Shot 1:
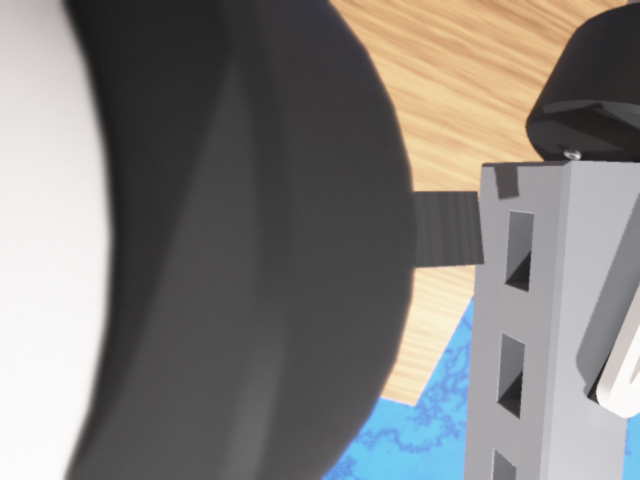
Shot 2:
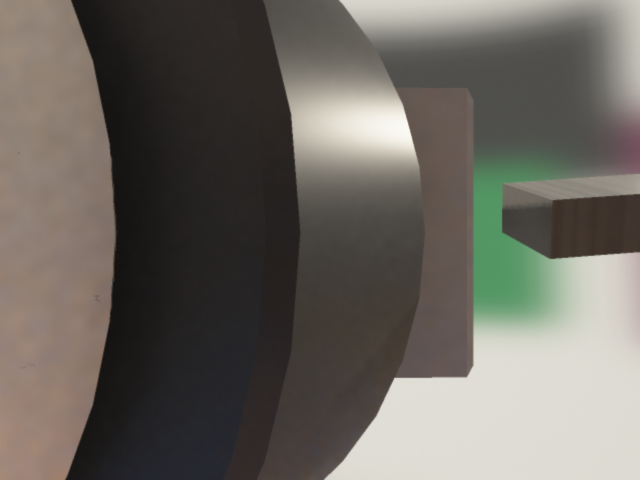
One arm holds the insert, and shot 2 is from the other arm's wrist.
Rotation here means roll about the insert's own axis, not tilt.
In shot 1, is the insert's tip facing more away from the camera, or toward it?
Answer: Away

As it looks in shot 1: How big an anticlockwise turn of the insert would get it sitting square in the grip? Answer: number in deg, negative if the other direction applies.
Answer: -6

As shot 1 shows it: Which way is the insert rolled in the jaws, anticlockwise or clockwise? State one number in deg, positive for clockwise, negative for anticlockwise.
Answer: -6

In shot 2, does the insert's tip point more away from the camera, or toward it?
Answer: Toward
